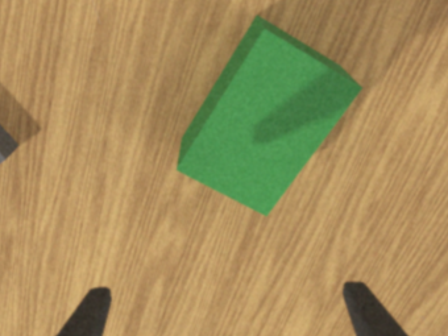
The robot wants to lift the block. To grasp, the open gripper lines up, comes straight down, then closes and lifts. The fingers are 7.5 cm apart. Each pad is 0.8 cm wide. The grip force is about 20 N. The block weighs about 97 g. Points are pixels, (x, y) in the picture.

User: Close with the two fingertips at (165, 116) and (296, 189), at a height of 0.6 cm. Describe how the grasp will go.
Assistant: It's held firmly, and lifts cleanly.
